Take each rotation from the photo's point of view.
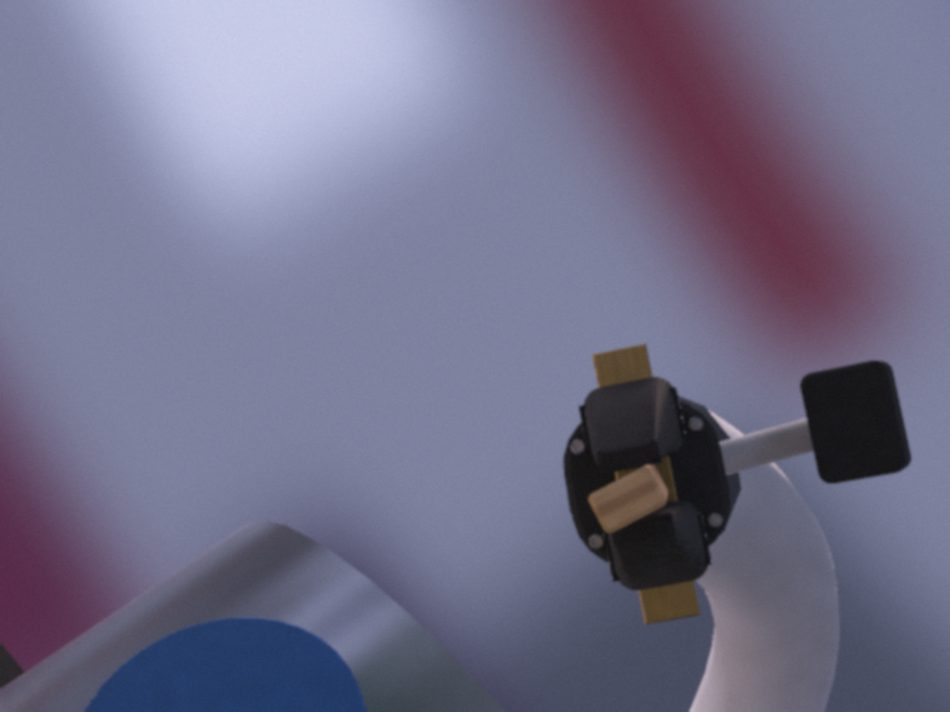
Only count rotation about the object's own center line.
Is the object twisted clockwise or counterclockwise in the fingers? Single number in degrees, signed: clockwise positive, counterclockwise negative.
-17
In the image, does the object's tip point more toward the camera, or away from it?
toward
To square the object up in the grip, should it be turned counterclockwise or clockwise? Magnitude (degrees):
clockwise, 17 degrees
